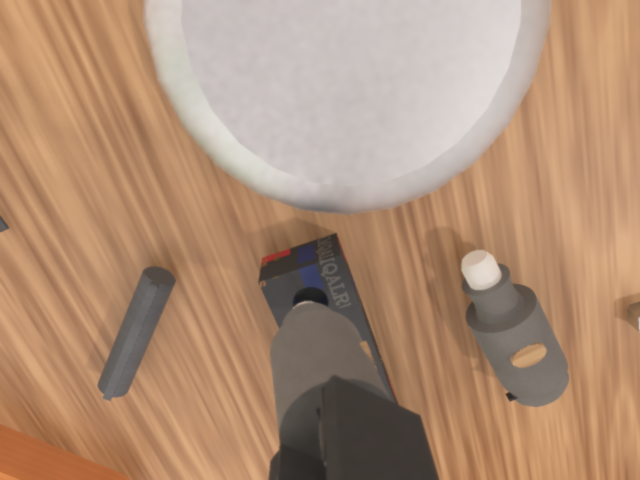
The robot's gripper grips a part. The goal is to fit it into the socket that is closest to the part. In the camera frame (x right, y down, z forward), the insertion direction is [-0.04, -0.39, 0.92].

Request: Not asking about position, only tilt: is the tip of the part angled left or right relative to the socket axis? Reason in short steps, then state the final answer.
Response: Tip at (305, 314)
30 mm back along its center line: (320, 364)
If it were straight, that would be at (307, 372)
The difference has a component of 13.0 px right
At about 3.71 px/mm, that's 13.0 / 3.71 = 3.5 mm
Its rear end leans asin(3.5 / 30) = 7° that way, so its tip points left
So: Left

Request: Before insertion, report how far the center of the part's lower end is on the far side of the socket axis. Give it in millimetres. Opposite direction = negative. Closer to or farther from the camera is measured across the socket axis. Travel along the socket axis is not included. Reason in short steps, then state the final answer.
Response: Tip at (305, 314), socket at (310, 302)
Gap along the axis ≈ 7.7 mm
Pushed straight in, it lands at (305, 302)
Its miss has a component of 0.9 px toward the camera
Scale that way ≈ 2.55 px/mm
Offset = 0.9 / 2.55 = 0.4 mm
So: -0.4

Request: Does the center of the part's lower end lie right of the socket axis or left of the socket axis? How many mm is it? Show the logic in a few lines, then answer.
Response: Tip at (305, 314), socket at (310, 302)
Gap along the axis ≈ 7.7 mm
Pushed straight in, it lands at (305, 302)
Its miss has a component of 5.1 px left
Scale that way ≈ 2.92 px/mm
Offset = 5.1 / 2.92 = 1.7 mm
So: Left, 1.7 mm

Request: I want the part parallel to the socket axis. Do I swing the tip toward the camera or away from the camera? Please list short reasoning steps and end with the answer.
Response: If it were straight, the part would be seen about 32° from end-on
It's seen about 27° from end-on
Its rear end leans 32 - 27 = 5° toward the camera, so its tip points away from the camera
So: Toward
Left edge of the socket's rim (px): (293, 303)
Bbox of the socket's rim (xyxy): [293, 287, 328, 317]
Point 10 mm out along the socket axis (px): (311, 318)
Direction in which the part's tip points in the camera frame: [-0.15, -0.30, 0.94]
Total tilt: 8 degrees
